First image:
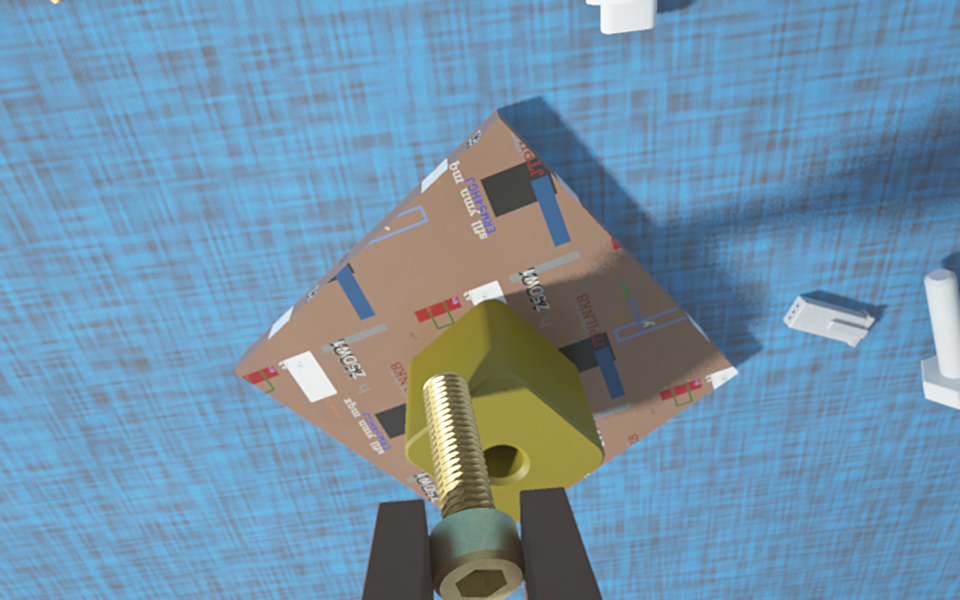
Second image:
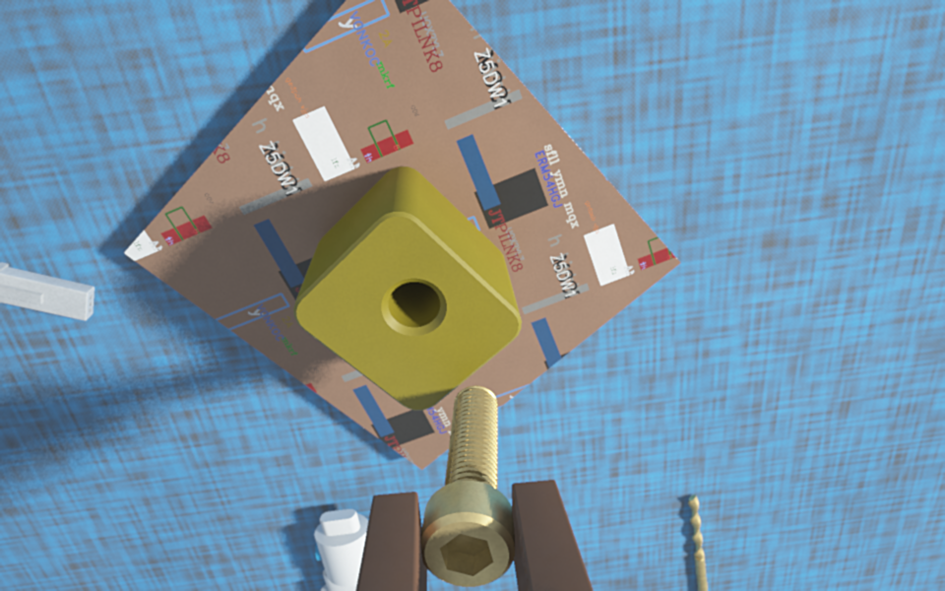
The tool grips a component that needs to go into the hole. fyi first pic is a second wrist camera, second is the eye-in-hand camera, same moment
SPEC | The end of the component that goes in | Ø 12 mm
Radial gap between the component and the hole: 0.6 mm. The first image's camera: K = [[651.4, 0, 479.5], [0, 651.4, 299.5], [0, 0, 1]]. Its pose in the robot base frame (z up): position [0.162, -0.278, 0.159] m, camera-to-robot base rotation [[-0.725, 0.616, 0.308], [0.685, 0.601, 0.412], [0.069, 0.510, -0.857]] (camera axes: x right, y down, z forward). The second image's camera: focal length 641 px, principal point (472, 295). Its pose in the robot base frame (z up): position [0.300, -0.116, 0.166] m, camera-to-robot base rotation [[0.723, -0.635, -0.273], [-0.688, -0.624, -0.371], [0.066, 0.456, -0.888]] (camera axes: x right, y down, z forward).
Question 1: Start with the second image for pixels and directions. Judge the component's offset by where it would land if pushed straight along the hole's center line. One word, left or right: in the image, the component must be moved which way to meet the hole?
left
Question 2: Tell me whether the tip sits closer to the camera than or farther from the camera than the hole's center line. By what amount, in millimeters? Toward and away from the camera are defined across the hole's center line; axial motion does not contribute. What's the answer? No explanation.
Farther, 30.0 mm
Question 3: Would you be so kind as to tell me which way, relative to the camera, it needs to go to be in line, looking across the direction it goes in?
Toward the camera
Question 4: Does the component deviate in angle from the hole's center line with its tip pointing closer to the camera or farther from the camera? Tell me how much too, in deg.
Farther, 5°
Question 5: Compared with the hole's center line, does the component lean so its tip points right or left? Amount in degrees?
Right, 6°
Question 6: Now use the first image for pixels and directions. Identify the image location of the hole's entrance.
(501, 465)
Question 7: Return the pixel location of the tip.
(445, 388)
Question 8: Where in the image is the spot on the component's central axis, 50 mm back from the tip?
(477, 560)
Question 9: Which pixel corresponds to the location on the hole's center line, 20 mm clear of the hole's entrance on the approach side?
(509, 521)
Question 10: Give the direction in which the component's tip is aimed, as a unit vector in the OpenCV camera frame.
[-0.17, -0.58, 0.80]
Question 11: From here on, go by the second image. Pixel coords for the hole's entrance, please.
(414, 307)
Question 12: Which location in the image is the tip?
(475, 403)
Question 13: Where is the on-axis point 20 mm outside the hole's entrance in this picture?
(412, 350)
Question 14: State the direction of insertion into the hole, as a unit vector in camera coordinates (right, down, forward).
[-0.07, -0.46, 0.89]
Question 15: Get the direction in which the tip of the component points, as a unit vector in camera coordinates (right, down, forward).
[0.04, -0.37, 0.93]
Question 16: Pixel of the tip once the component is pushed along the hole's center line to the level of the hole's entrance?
(475, 401)
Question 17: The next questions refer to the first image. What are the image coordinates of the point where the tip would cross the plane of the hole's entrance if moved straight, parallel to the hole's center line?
(445, 385)
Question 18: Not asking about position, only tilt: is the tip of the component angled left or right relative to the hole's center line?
Left
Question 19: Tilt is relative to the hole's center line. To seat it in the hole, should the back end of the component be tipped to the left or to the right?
left
